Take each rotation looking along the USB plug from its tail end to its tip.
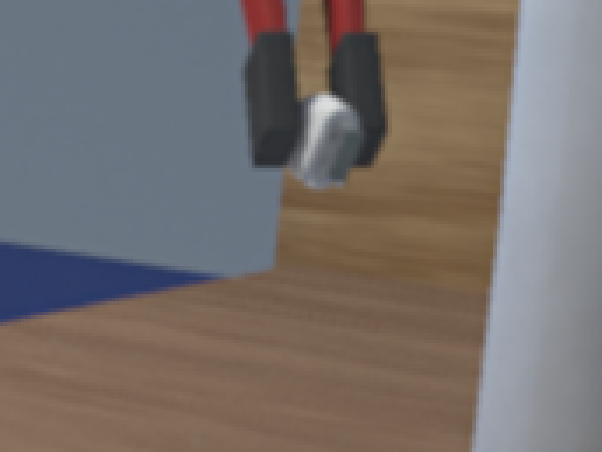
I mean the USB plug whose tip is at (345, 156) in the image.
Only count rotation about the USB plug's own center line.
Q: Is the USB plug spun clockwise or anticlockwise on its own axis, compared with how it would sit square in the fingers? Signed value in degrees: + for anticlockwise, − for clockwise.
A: 18

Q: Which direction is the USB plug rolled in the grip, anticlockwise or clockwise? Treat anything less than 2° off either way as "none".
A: Anticlockwise

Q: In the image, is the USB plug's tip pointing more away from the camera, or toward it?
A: Toward
